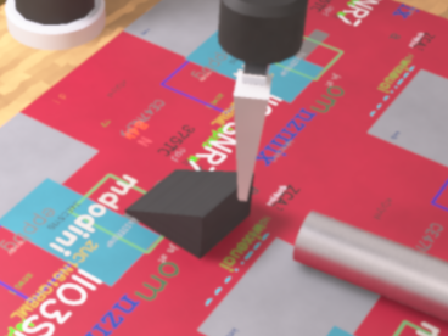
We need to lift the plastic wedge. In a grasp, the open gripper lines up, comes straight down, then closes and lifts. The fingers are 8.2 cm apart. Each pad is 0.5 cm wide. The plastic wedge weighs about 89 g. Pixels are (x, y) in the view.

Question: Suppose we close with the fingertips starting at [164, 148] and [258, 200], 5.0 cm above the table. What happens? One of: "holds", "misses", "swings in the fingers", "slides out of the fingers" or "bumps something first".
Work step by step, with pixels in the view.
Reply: Way in: clear.
Between the pads: nothing. They close 0.8 cm short of it.
Answer: misses
